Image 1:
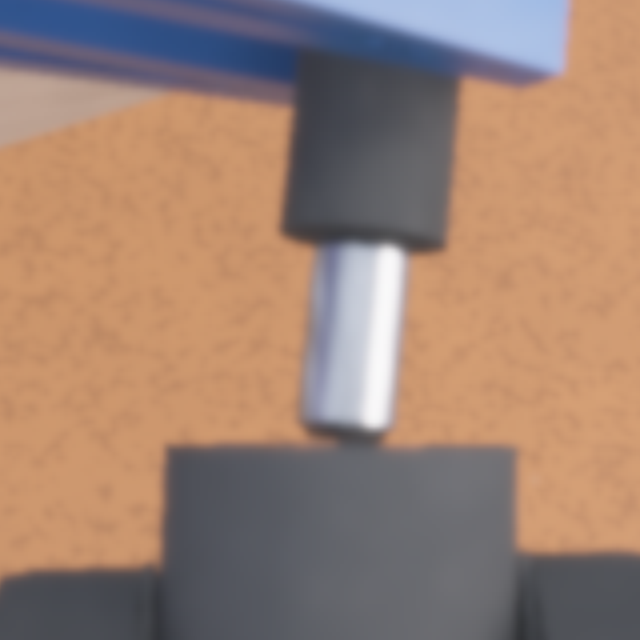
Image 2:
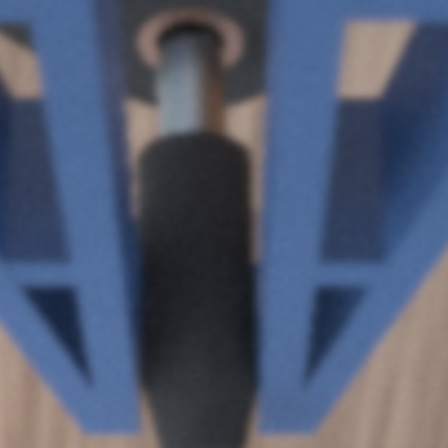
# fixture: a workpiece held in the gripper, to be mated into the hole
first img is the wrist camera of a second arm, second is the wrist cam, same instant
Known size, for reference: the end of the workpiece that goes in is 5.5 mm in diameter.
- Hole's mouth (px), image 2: (190, 42)

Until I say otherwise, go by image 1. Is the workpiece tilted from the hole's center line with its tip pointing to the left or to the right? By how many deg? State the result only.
Left, 4.2 degrees

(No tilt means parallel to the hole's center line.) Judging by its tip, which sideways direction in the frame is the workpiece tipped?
Left
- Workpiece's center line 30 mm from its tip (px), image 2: (200, 373)

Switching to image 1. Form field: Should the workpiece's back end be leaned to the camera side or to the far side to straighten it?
The back end should be leaned 3.6° to the camera side.

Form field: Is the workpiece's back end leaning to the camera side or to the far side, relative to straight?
The back end leans 3.6° to the far side.
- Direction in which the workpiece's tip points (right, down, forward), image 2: [-0.03, -0.94, 0.35]
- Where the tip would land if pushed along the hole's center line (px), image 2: (190, 42)
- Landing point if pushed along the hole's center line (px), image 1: (343, 445)
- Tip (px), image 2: (190, 45)
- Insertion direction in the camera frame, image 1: [-0.01, 0.99, -0.14]
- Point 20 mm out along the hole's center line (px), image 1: (352, 83)
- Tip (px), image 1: (343, 439)
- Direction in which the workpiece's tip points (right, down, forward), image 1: [-0.07, 0.98, -0.21]
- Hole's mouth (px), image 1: (343, 445)
